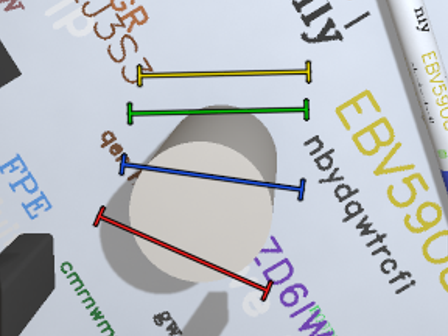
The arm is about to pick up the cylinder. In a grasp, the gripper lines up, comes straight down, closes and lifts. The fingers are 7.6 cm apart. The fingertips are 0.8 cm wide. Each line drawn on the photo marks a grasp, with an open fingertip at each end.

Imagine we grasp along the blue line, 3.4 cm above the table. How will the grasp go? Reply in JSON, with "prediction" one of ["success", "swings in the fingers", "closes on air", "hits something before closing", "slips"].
{"prediction": "success"}
